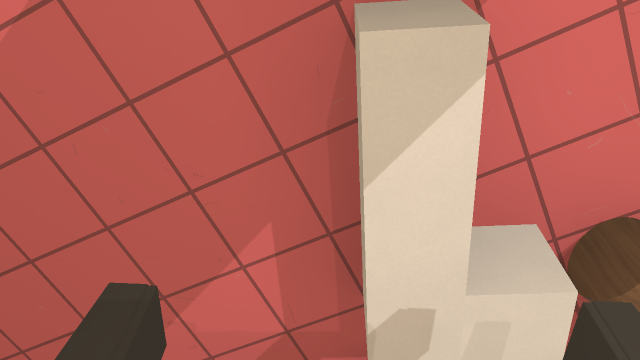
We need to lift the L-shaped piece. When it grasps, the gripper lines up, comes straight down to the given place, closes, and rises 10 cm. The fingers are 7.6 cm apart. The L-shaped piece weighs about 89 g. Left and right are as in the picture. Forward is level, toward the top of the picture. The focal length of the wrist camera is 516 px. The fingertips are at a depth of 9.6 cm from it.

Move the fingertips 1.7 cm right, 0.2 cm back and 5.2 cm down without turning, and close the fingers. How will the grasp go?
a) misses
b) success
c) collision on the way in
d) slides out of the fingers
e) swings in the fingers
b

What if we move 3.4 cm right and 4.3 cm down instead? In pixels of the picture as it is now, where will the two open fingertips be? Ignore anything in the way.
[342, 199] and [637, 210]

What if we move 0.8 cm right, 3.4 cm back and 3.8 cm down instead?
[248, 311] and [517, 321]
